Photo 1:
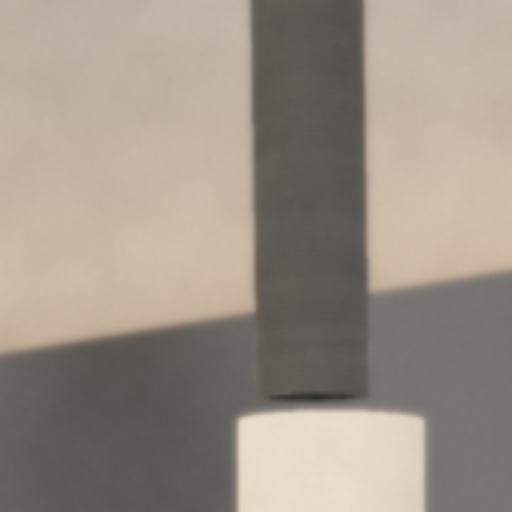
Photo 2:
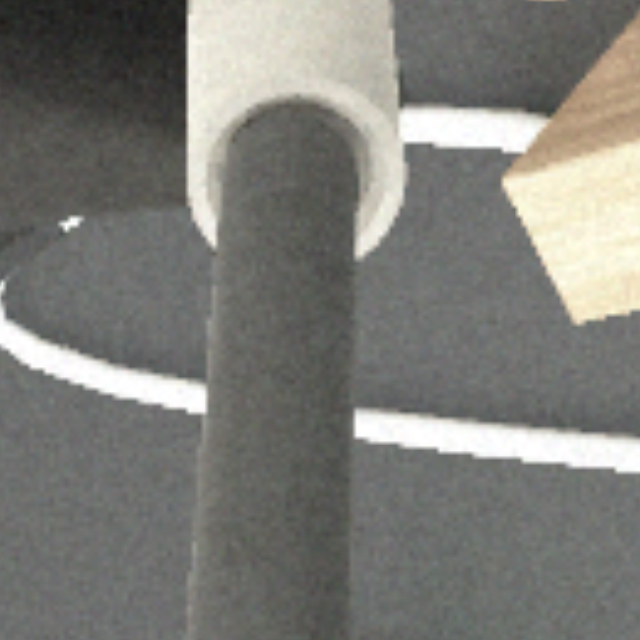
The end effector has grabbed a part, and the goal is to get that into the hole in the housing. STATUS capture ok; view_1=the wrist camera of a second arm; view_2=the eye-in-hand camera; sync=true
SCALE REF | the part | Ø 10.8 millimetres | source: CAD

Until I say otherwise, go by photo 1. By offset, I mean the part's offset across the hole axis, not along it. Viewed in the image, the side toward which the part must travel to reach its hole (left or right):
Right
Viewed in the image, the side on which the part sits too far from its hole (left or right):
Left
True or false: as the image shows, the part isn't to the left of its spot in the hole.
False
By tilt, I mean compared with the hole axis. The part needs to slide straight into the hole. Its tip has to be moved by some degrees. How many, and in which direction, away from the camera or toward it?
3 degrees, toward the camera.
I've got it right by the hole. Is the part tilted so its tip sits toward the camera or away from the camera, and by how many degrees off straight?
Tip away from the camera, 3°
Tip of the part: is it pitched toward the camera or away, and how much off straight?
Away, 3°
